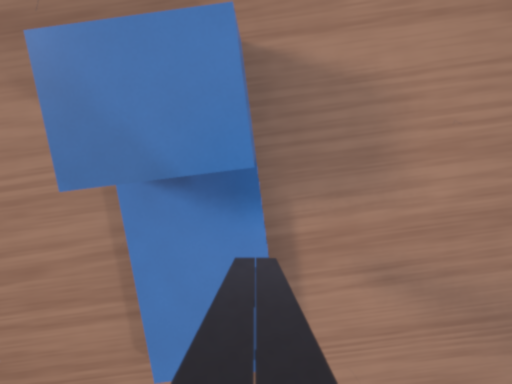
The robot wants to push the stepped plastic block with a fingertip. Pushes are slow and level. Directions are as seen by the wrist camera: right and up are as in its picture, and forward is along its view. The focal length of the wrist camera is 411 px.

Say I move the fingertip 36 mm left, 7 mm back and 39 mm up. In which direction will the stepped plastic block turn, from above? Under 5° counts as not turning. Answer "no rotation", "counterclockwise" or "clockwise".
no rotation

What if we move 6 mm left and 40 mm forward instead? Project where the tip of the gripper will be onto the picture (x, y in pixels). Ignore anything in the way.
[241, 249]
